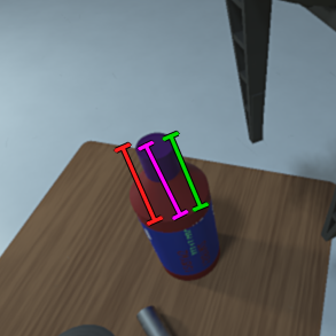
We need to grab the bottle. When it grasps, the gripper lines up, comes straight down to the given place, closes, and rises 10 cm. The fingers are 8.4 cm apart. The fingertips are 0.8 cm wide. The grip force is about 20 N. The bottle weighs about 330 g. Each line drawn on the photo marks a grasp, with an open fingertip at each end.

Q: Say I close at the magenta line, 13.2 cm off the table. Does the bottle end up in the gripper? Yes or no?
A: Yes
